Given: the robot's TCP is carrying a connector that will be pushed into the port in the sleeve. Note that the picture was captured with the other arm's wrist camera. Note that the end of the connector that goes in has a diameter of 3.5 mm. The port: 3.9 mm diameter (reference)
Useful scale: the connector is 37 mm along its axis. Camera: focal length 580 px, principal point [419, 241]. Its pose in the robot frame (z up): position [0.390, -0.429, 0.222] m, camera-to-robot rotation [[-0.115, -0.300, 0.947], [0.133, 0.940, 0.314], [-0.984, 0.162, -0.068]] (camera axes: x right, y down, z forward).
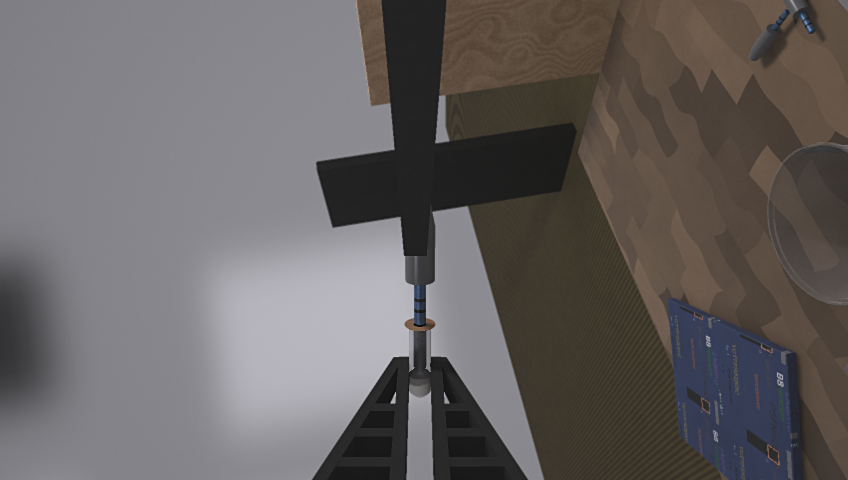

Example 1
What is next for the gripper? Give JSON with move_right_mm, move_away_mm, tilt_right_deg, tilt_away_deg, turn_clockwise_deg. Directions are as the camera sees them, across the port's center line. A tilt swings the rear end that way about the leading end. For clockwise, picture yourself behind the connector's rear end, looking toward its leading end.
{"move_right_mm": 0.0, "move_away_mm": 0.0, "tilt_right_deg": 0, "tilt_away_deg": 0, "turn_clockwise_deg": 0}
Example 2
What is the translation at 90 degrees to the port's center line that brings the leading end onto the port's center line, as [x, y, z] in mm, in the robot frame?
[0.0, 0.0, 0.0]
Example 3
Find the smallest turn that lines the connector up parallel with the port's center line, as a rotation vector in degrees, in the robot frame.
[0, 0, 0]
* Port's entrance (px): [419, 324]
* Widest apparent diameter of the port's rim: 13 px
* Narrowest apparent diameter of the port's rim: 6 px
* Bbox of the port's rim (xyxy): [413, 321, 426, 327]
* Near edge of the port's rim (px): [419, 327]
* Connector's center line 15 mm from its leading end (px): [420, 276]
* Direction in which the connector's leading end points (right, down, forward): [0.00, 0.95, 0.31]
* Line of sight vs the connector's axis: 64°
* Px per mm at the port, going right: 3.4
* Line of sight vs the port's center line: 64°
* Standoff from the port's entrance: 0.2 mm
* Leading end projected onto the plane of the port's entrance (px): [420, 324]
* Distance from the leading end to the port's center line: 0.0 mm
